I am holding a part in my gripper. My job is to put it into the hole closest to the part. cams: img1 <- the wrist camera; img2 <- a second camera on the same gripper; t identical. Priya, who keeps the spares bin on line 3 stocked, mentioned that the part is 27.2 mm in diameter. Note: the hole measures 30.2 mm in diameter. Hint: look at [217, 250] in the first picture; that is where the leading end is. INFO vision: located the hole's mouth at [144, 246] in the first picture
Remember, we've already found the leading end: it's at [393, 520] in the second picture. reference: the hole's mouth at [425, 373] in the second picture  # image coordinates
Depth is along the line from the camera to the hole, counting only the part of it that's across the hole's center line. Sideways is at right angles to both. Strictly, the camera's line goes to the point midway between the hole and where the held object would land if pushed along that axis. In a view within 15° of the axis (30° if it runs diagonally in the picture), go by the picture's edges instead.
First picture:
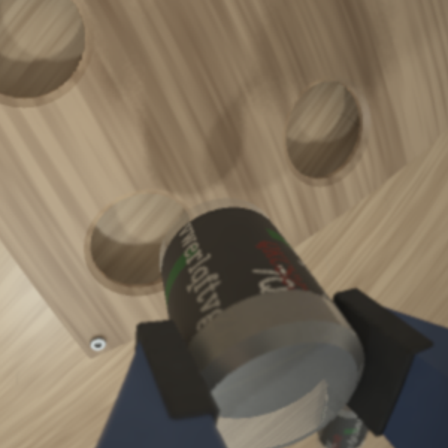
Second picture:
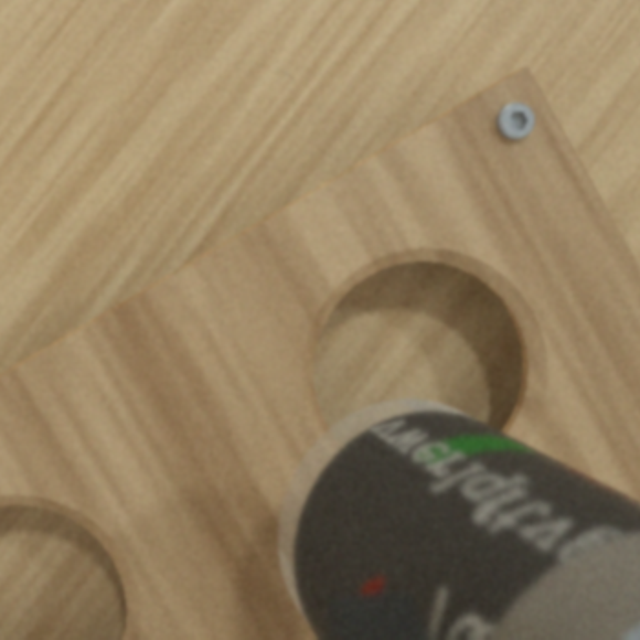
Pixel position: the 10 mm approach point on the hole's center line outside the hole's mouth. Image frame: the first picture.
[152, 263]
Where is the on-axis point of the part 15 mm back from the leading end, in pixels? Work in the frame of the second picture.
[465, 583]
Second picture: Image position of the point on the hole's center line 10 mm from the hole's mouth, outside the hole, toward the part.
[451, 390]
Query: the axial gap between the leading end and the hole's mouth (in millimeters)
23.9
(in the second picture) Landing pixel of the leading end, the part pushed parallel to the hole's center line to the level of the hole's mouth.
[343, 451]
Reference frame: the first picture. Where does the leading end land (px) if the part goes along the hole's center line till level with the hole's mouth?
[187, 210]
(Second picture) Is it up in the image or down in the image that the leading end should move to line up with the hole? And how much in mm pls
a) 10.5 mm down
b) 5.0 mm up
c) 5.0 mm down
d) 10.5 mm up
d
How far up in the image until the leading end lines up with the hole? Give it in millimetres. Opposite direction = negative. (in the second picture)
10.5
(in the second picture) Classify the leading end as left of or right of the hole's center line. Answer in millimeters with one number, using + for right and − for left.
-11.3
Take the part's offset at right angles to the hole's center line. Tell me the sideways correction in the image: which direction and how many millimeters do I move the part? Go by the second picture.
Right, 11.3 mm
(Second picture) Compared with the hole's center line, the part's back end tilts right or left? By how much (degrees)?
8.6 degrees right
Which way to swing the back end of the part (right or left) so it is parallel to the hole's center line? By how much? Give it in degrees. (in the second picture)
8.6 degrees left
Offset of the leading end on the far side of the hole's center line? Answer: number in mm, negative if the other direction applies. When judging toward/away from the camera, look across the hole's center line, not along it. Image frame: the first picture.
-2.9
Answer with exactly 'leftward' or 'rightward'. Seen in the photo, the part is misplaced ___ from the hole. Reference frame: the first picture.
rightward
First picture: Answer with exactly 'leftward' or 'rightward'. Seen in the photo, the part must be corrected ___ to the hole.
leftward
